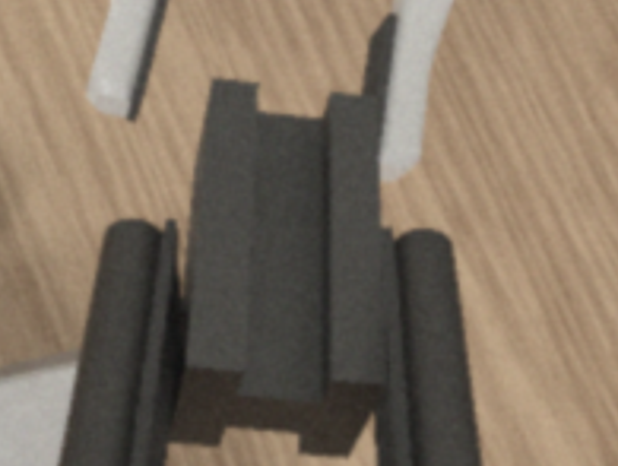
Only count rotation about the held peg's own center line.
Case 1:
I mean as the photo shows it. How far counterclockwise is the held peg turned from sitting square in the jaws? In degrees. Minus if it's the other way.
-8
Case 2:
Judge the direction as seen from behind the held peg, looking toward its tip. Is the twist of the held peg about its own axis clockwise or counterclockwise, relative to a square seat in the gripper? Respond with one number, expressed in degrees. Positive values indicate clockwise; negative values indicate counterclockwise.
8
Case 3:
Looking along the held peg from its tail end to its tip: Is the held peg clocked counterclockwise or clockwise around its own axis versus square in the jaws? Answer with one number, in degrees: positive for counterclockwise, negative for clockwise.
-8
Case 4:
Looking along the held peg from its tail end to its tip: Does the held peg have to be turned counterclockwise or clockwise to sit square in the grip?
Counterclockwise
